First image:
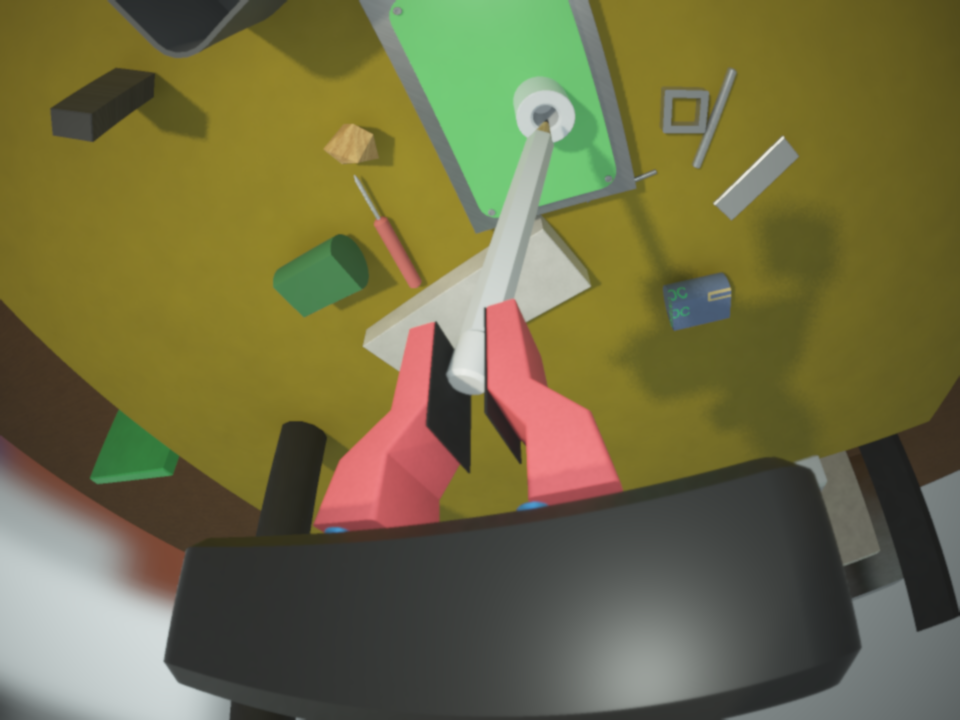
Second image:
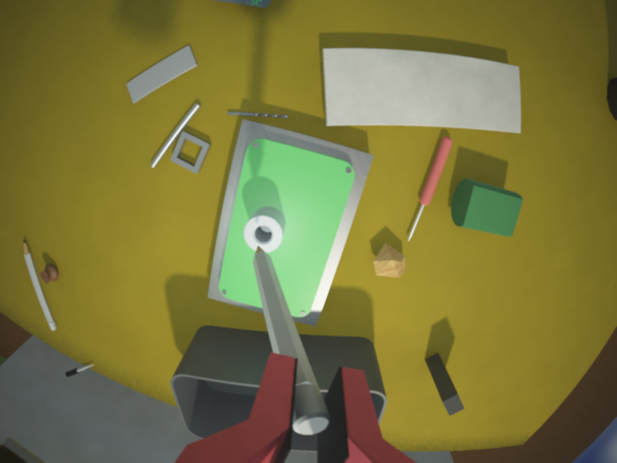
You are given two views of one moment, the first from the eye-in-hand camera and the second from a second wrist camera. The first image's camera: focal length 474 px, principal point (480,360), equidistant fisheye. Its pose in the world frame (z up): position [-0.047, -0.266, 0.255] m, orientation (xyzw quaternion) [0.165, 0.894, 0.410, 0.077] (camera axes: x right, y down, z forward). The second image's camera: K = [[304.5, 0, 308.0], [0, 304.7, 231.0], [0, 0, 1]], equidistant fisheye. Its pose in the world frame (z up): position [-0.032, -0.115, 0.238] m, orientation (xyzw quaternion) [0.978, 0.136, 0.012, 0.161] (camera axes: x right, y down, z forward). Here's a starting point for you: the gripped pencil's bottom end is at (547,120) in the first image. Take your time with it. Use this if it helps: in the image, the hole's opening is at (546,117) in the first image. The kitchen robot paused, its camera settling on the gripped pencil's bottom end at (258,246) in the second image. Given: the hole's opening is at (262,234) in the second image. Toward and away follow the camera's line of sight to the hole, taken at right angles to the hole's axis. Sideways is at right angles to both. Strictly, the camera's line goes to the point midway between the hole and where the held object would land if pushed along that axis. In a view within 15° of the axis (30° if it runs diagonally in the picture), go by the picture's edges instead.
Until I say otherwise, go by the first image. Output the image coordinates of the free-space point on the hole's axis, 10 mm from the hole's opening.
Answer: (548,125)
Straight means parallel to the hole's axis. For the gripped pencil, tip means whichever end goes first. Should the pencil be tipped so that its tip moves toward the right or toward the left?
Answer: Its tip should move toward the left.
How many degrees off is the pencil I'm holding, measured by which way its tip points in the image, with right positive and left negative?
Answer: 16°
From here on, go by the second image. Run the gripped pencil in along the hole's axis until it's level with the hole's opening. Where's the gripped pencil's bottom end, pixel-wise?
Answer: (261,239)
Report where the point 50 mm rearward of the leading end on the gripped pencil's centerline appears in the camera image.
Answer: (269,286)
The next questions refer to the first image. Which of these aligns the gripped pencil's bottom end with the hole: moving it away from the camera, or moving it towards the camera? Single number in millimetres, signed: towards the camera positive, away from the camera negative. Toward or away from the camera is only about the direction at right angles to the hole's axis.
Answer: -3.6
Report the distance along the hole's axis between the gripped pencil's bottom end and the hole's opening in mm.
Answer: 12.6 mm
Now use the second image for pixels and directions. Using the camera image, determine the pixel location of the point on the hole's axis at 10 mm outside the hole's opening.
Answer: (260,239)
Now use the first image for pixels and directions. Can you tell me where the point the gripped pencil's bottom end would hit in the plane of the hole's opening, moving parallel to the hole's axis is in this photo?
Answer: (543,110)
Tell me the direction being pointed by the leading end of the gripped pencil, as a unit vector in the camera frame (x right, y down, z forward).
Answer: [0.24, -0.82, 0.52]
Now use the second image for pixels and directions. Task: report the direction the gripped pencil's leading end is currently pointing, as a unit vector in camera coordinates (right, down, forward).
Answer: [-0.25, -0.34, 0.91]
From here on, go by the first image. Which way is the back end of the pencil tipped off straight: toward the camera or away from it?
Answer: The back end is tipped away from the camera.
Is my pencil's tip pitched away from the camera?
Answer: No.
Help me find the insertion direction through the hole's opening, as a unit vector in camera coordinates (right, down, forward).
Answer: [0.00, -0.76, 0.65]
